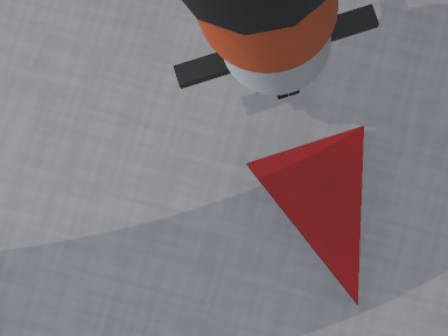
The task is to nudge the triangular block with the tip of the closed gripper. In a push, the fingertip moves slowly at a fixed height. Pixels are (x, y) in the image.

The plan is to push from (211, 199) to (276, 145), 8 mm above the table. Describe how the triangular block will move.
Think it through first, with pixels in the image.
In the image, it goes mostly right.
The center of mass is at (322, 198).
The push's line passes above the center of mass.
Pushing right, above the center of mass, turns it clockwise.
Answer: It slides, and turns clockwise by about 25° (seen from above).
